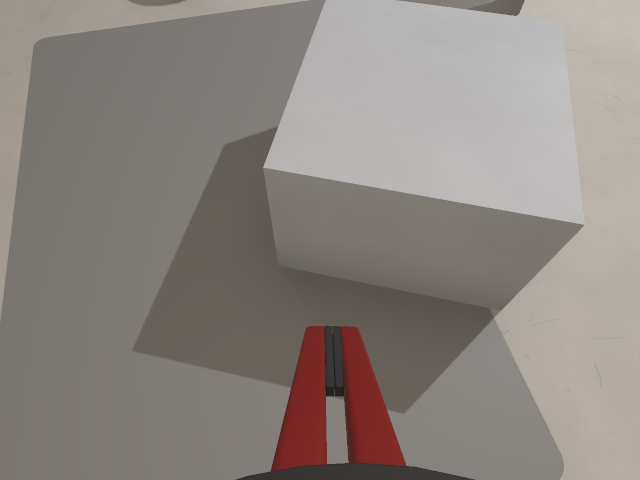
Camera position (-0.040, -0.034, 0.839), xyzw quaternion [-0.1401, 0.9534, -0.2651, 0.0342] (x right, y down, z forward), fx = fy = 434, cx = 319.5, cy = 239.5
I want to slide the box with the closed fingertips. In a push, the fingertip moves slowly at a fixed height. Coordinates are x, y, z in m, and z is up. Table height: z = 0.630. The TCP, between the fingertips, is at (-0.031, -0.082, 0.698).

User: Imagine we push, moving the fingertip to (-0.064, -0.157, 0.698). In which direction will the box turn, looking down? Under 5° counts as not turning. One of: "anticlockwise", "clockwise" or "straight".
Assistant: anticlockwise
